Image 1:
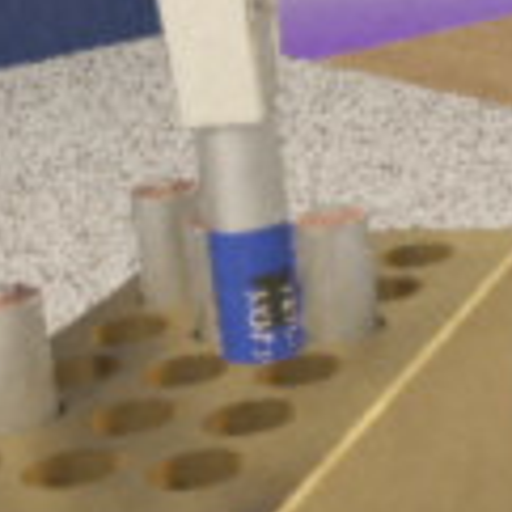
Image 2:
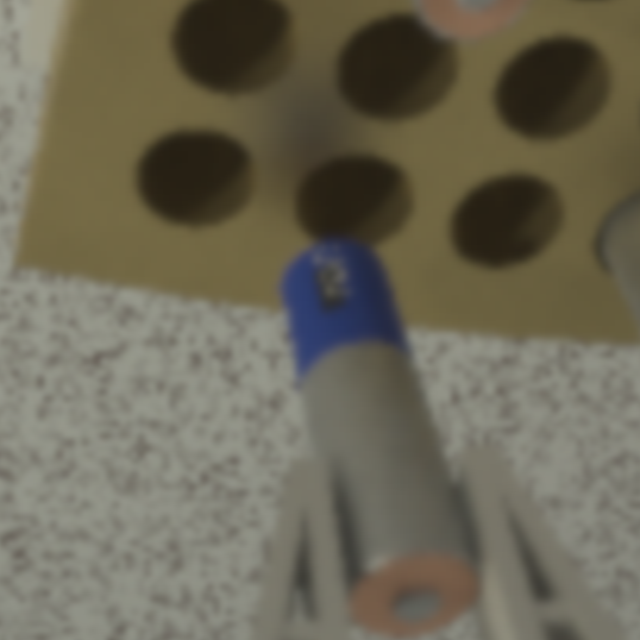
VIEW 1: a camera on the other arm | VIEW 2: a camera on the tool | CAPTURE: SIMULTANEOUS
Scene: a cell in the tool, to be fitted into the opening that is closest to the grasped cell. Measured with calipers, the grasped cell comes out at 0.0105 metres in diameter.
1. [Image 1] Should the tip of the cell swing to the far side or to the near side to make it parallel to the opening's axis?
Far side
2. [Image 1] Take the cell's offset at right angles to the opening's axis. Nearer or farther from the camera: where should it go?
farther
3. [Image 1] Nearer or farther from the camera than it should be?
nearer
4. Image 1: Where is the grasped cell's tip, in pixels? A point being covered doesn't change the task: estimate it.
(263, 352)
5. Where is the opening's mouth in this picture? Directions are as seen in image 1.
(251, 416)
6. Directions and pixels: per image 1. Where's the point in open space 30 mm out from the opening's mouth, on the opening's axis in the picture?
(222, 192)
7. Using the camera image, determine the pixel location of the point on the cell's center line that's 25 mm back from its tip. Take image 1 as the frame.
(239, 159)
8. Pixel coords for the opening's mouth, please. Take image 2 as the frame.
(354, 203)
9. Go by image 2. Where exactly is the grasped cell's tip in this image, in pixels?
(333, 281)
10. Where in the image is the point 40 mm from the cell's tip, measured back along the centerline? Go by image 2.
(405, 562)
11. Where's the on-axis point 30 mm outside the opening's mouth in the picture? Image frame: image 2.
(393, 382)
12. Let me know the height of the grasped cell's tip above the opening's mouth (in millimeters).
9 mm
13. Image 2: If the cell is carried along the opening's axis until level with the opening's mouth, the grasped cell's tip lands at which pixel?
(324, 230)
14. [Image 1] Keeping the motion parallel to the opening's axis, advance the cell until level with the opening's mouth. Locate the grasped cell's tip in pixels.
(272, 423)
